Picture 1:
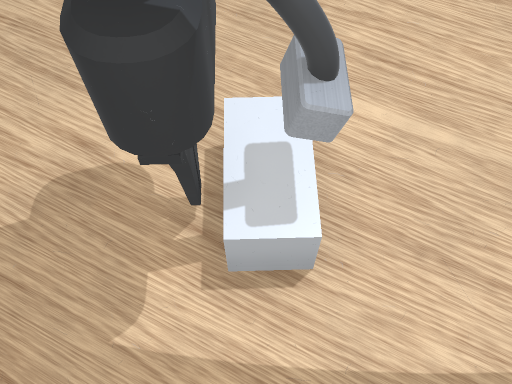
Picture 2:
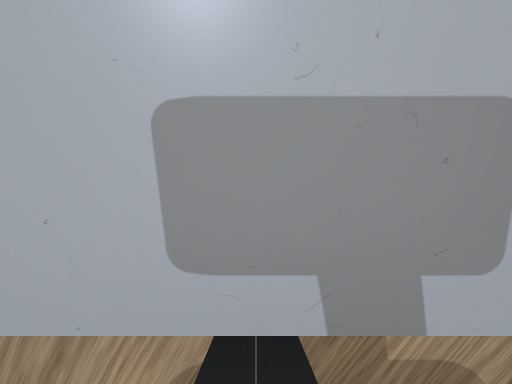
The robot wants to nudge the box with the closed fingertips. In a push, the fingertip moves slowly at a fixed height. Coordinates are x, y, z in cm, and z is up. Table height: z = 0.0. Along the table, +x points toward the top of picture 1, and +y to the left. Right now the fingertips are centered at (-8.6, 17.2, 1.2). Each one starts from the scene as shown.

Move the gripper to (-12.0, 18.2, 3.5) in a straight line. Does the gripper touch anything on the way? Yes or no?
No

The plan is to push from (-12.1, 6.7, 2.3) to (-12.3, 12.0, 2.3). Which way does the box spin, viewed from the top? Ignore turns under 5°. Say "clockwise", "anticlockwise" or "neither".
clockwise

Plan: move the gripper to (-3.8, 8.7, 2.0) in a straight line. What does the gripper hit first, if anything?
The box
